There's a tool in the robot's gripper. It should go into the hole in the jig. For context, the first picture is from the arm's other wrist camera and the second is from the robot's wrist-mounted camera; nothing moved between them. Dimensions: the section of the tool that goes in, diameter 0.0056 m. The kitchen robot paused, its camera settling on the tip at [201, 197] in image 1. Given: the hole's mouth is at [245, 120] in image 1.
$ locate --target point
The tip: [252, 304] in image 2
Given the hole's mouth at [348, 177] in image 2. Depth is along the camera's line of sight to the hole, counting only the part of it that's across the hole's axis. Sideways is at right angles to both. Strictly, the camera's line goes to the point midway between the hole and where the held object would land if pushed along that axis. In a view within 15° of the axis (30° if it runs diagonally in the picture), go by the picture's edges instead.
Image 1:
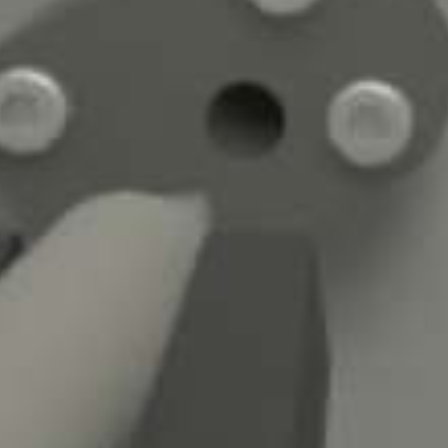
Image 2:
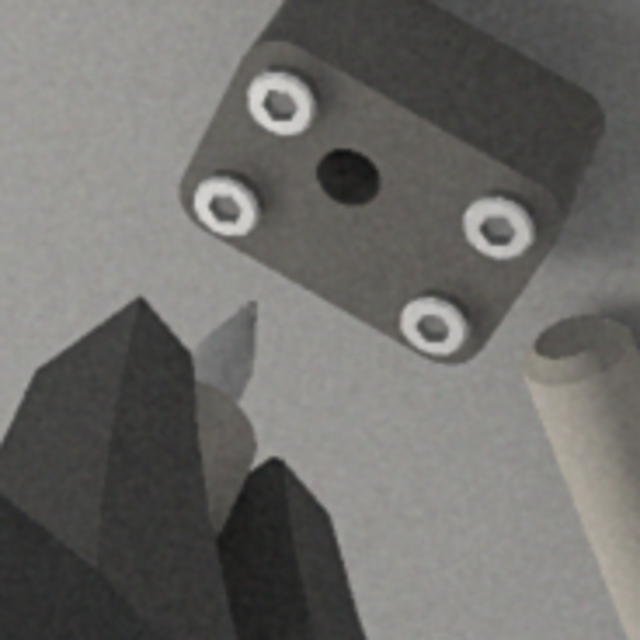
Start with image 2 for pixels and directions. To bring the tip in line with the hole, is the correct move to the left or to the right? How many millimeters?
right, 2 mm
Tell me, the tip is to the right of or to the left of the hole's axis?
left
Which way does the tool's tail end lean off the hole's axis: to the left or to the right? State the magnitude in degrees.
right, 2.7°
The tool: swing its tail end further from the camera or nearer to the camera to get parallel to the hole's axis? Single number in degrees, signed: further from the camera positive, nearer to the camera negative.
-1.2
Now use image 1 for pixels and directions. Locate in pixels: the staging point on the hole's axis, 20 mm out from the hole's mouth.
[194, 193]
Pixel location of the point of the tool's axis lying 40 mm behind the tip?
[14, 418]
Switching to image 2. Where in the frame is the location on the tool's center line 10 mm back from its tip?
[218, 372]
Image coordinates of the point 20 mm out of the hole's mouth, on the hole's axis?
[282, 289]
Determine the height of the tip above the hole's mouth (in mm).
24 mm
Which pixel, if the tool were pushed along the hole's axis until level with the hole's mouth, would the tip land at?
[333, 170]
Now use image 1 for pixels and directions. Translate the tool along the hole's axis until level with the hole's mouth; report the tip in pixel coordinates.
[262, 110]
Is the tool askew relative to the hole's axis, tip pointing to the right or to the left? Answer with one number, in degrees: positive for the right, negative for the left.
3.0
